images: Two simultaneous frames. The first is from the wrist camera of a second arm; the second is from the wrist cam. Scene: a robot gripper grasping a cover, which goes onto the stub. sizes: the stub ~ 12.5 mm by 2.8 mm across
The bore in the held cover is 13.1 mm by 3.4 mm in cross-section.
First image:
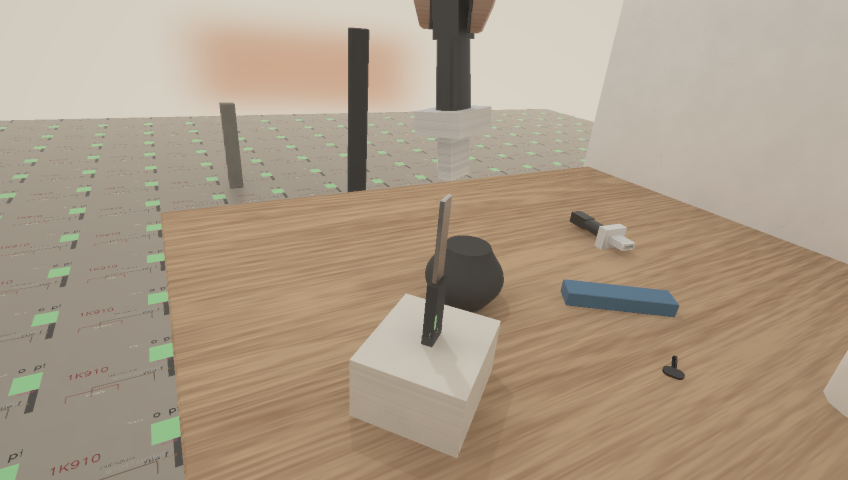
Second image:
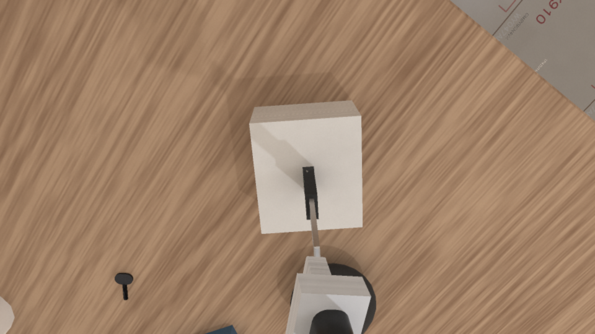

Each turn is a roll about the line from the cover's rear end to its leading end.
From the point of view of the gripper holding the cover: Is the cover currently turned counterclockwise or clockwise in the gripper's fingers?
clockwise
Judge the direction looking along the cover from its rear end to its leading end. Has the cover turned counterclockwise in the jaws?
no
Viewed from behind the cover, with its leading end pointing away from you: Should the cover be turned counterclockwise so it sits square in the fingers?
yes
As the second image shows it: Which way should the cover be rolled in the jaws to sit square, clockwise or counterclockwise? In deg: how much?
13° counterclockwise
